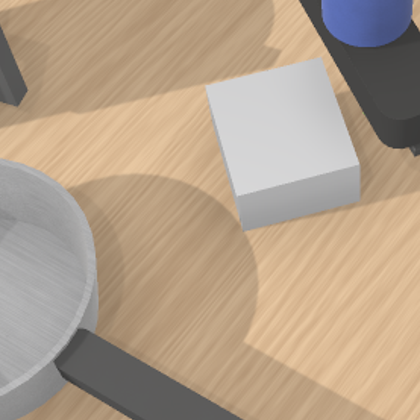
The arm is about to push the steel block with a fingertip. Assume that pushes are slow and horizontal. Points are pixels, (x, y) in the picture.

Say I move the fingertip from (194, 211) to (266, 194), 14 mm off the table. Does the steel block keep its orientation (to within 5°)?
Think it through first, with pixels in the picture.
In the picture, it goes mostly right.
The center of mass is at (282, 143). Projected to the push's height, it's at (283, 148).
The push's line passes below the center of mass.
Pushing right, below the center of mass, turns it counterclockwise.
Answer: No.
